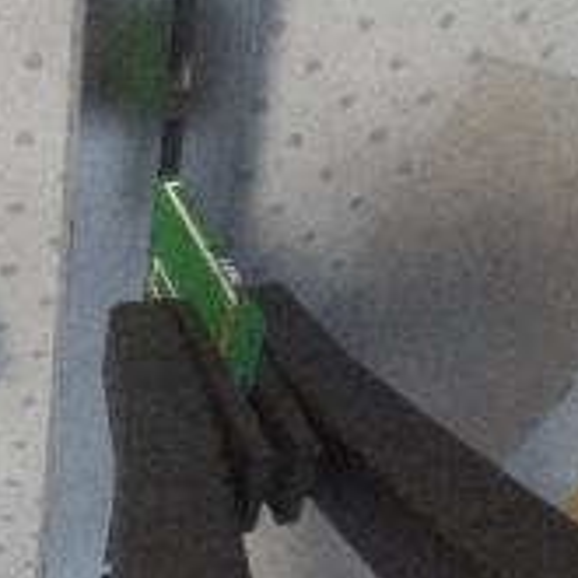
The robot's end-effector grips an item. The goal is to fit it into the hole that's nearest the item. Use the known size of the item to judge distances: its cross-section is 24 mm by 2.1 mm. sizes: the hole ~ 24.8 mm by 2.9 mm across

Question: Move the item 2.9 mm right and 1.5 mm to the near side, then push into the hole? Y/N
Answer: No. Tilt the item's back end 9° left and 5° to the far side, pivoting on its leading end. Then make that move, and slide it straight in.

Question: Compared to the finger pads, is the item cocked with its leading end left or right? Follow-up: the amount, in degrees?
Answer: 0°
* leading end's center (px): (157, 251)
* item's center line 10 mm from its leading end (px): (179, 294)
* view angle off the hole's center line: 40°
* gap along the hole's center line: 10.2 mm
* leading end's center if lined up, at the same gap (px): (178, 238)
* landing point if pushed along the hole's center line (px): (147, 203)
